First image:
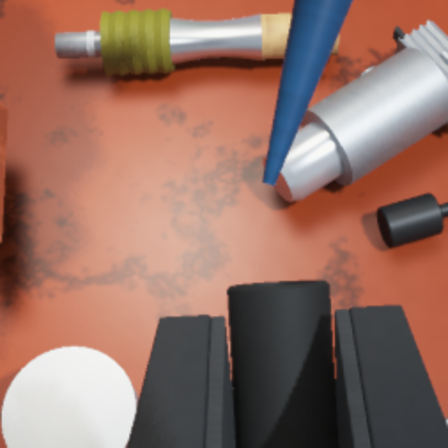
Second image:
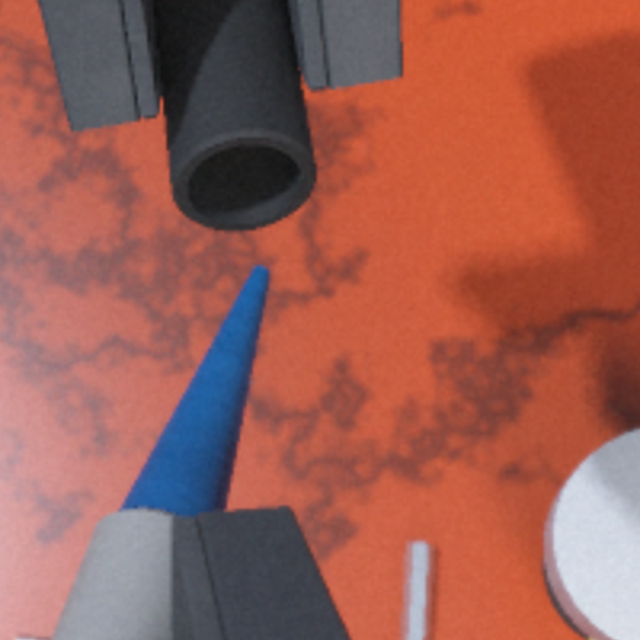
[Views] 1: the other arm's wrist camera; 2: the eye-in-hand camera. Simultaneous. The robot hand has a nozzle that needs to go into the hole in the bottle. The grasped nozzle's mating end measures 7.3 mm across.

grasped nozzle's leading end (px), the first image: (268, 184)
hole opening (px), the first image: (277, 283)
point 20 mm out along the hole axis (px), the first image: (267, 106)
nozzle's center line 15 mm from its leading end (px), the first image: (307, 51)
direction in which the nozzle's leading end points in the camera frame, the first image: [-0.28, 0.95, 0.13]
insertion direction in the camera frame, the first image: [0.06, 1.00, 0.01]
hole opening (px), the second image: (244, 185)
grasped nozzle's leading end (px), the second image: (261, 272)
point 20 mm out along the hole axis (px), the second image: (270, 382)
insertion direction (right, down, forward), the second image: [0.01, -0.81, 0.59]
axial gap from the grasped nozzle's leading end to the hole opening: 11 mm
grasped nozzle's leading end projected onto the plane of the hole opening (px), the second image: (247, 167)
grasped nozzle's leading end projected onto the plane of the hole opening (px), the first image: (274, 284)
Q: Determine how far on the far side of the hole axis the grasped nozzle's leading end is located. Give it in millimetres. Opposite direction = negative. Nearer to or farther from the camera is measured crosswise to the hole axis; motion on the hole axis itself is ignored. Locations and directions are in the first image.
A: -2
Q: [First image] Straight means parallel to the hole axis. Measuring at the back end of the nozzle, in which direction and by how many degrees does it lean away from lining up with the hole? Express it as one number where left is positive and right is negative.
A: -20°
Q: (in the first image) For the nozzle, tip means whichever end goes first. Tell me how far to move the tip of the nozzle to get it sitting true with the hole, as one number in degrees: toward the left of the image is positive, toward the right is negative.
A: -20°
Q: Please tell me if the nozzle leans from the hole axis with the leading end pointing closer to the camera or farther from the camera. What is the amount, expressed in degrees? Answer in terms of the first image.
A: farther, 6°
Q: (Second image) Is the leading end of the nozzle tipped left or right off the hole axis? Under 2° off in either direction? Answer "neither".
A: right
